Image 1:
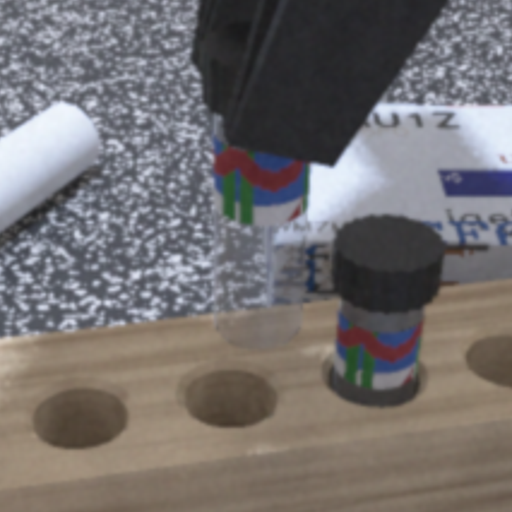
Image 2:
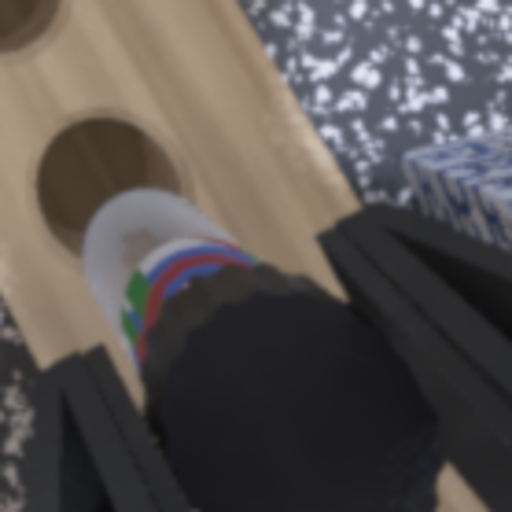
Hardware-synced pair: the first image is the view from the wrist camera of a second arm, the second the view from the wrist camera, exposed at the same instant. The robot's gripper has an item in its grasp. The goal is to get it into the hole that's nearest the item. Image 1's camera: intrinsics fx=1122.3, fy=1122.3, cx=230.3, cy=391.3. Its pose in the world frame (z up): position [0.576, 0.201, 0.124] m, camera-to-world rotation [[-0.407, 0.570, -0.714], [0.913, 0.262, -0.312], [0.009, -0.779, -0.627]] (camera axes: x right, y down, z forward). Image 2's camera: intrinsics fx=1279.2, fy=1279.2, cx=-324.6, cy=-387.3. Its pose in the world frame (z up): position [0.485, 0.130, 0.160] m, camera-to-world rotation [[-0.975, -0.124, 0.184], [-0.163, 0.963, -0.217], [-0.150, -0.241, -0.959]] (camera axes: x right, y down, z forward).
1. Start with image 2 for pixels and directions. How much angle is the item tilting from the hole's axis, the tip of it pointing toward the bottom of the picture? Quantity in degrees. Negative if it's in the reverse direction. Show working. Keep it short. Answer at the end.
Tip at [153, 262]
30 mm back along its center line: [249, 375]
If it were straight, that would be at [249, 375]
The difference has a component of 0.0 px toward the bottom of the picture
At about 17.31 px/mm, that's 0.0 / 17.31 = 0.0 mm
Its rear end leans asin(0.0 / 30) = 0° that way
Final answer: 0
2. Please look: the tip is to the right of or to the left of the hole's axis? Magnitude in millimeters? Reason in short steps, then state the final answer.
Tip at [153, 262], hole at [110, 194]
Gap along the axis ≈ 11.4 mm
Pushed straight in, it lands at [128, 233]
Its miss has a component of 15.3 px to the right
Scale that way ≈ 10.81 px/mm
Offset = 15.3 / 10.81 = 1.4 mm
Final answer: right, 1.4 mm
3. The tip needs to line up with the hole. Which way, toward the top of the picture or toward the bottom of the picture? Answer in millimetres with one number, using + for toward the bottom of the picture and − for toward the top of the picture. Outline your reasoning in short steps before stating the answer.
Tip at [153, 262], hole at [110, 194]
Gap along the axis ≈ 11.4 mm
Pushed straight in, it lands at [128, 233]
Its miss has a component of 38.3 px toward the bottom of the picture
Scale that way ≈ 11.31 px/mm
Offset = 38.3 / 11.31 = 3.4 mm
Final answer: -3.4
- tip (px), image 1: [257, 326]
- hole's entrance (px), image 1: [230, 392]
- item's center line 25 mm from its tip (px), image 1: [262, 163]
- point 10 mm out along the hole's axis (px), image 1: [231, 336]
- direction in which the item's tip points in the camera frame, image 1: [-0.01, 0.78, 0.63]
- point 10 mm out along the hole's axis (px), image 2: [130, 216]
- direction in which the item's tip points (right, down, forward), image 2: [0.15, 0.24, 0.96]
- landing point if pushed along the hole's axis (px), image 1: [255, 390]
